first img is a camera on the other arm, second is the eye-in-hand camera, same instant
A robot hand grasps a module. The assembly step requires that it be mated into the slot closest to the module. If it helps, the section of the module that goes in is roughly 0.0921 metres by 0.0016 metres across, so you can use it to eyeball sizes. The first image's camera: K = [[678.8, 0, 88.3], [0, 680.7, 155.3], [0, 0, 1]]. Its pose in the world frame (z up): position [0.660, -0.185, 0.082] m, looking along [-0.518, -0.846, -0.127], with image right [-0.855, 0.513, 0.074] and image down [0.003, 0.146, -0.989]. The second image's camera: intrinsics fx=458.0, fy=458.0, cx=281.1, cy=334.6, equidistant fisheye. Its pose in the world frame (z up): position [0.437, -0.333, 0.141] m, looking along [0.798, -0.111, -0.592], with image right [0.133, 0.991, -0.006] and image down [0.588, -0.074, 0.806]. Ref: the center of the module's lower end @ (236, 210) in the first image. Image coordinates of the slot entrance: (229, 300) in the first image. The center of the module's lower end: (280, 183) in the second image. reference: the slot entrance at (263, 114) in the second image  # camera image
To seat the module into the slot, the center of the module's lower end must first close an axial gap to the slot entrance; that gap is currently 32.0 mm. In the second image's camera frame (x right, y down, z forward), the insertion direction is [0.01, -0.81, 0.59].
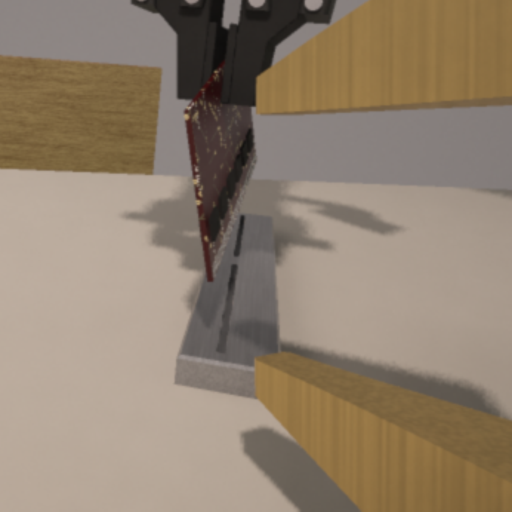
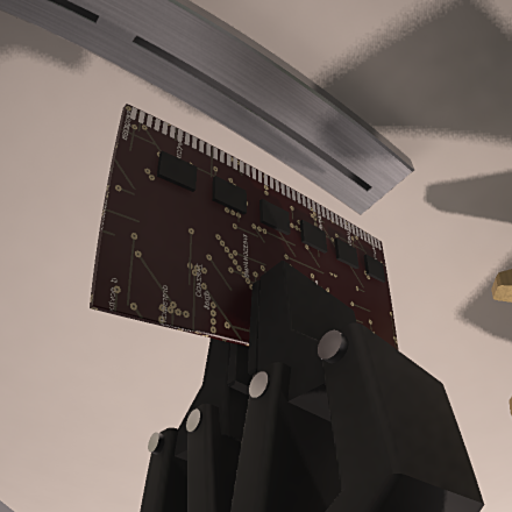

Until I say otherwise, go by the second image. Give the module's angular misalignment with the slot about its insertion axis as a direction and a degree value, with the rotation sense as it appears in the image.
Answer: clockwise 6 deg

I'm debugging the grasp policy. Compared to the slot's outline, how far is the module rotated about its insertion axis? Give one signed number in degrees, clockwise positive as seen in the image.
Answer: 6°
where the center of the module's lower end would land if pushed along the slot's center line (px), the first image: (226, 306)
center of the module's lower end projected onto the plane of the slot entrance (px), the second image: (280, 127)
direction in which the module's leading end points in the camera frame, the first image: [0.17, 0.94, 0.29]
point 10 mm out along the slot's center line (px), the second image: (262, 129)

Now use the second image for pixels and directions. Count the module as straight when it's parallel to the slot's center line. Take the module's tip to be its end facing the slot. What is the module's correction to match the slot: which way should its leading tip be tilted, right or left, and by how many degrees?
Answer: Right, 4 degrees

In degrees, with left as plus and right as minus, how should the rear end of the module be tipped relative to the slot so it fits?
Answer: +4°
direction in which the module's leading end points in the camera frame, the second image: [-0.05, -0.94, 0.33]
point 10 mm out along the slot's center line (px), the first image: (232, 271)

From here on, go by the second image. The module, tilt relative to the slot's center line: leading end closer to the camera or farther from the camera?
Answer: closer

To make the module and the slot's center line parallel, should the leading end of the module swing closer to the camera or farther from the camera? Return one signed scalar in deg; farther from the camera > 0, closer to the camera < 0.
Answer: 17
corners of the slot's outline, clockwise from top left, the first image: (231, 265), (237, 265), (225, 351), (216, 349)

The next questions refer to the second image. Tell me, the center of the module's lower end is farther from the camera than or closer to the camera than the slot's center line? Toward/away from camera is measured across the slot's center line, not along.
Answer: farther
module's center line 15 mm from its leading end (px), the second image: (283, 231)
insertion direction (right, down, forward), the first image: [-0.07, 0.99, 0.13]
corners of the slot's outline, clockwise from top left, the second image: (141, 38), (368, 184), (364, 188), (137, 44)

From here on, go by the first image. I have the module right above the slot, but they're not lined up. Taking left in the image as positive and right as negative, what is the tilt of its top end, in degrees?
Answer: 11°
